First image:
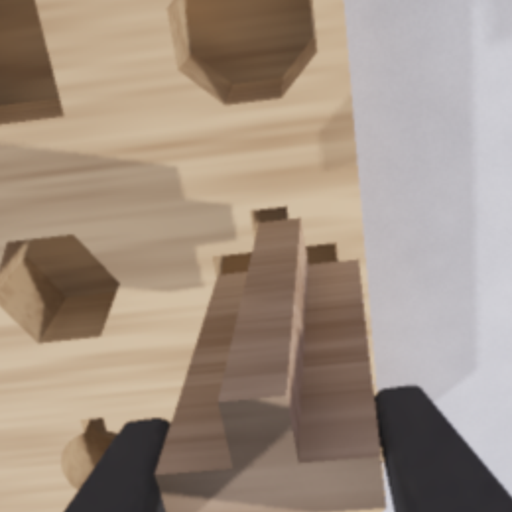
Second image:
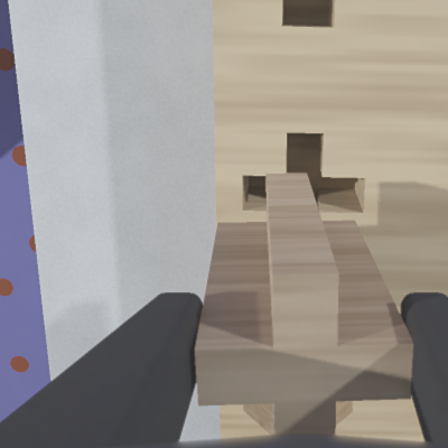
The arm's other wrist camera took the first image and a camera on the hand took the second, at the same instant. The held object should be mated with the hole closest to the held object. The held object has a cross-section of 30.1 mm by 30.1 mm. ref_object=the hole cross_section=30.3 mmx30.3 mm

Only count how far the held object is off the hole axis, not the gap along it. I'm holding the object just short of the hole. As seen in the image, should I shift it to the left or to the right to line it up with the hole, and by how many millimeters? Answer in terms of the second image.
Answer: To the right, 4.1 mm
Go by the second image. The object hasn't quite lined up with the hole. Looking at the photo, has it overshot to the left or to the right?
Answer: It has overshot to the left.
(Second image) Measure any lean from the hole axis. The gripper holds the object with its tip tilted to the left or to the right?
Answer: The tip is tilted to the left.
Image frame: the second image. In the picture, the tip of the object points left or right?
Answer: left
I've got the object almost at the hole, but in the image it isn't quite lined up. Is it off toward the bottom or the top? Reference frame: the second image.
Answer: bottom
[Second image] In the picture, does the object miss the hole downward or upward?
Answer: It misses downward in the picture.
